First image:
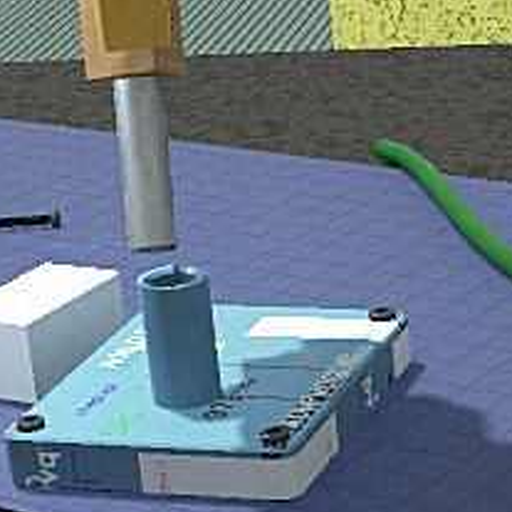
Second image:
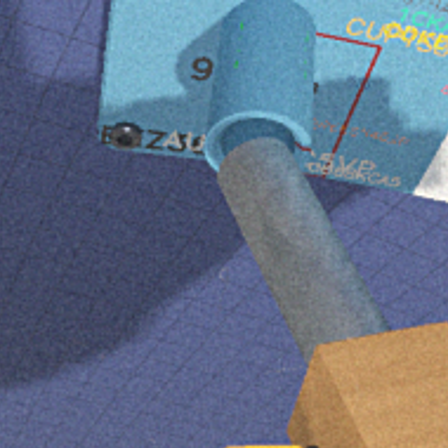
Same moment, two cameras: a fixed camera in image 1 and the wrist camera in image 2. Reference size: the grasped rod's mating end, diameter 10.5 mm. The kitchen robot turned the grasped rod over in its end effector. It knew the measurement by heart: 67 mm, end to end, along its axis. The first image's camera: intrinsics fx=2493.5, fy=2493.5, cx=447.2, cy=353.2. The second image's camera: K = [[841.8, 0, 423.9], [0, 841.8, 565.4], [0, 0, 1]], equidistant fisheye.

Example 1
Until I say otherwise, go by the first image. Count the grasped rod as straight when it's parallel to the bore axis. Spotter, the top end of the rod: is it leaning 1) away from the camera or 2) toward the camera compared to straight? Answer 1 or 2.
1

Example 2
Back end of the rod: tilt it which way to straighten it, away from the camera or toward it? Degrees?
Toward the camera, 22°

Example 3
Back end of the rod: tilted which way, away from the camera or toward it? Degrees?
Away from the camera, 22°

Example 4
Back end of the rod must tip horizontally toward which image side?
Left

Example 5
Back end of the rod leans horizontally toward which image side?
Right

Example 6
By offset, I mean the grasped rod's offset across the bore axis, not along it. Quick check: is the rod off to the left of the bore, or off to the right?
It's off to the left.

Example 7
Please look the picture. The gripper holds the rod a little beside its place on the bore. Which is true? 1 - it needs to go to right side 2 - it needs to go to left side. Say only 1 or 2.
1
